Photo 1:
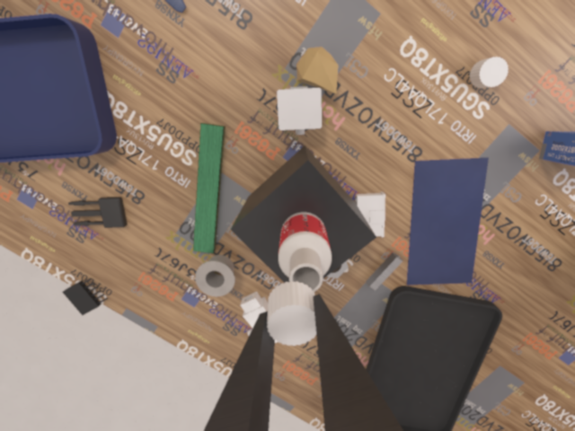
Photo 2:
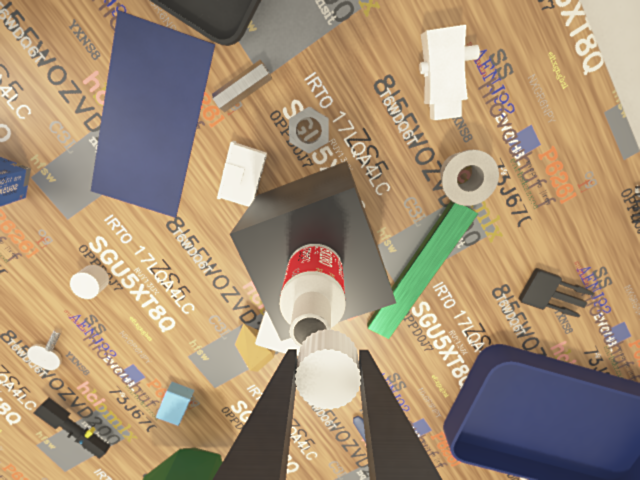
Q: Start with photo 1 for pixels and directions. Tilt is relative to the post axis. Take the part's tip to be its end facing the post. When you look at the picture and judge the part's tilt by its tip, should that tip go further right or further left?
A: The tip should go further right.
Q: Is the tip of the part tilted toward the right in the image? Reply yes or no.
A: no
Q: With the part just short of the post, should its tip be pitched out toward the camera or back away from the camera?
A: Back away from the camera
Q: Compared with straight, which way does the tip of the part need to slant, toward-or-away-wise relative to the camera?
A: Away from the camera
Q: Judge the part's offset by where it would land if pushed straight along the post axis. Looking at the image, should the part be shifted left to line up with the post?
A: No
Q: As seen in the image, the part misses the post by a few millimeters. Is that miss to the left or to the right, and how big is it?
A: To the left, 6.7 mm
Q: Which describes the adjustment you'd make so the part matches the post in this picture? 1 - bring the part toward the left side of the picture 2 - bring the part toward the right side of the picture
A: 2
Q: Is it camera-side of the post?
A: No.
